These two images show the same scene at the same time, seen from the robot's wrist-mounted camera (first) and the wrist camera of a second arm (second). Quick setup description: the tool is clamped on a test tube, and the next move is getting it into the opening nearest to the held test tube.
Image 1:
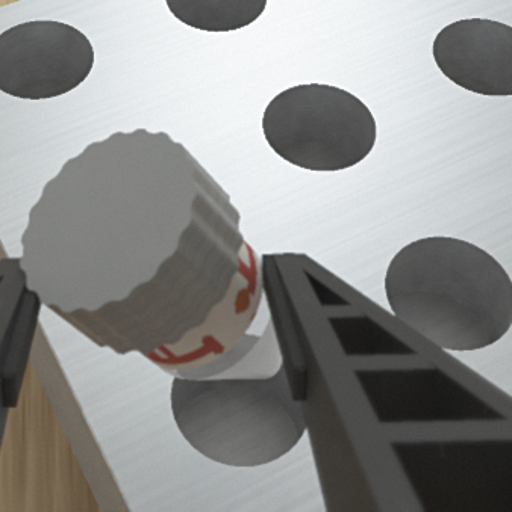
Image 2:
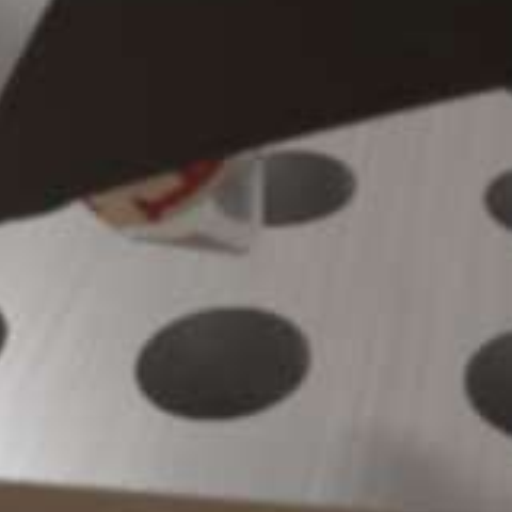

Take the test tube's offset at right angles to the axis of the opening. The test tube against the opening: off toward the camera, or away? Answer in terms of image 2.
toward the camera
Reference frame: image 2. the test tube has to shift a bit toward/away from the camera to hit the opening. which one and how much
away, 1 mm
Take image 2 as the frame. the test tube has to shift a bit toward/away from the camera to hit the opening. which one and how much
away, 1 mm
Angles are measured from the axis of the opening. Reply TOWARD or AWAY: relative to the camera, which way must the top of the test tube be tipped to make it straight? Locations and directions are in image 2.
AWAY
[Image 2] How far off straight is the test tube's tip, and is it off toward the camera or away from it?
23°, away from the camera
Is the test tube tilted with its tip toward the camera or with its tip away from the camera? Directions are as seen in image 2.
It's tilted 23° with its tip away from the camera.
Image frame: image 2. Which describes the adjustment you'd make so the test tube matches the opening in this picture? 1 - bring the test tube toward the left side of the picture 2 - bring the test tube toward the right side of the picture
1
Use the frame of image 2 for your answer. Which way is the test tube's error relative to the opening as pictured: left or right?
Right
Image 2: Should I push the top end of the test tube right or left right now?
Right
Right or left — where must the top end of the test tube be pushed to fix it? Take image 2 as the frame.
It must be pushed to the right.
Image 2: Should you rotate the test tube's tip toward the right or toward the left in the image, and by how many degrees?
Toward the left, 21°
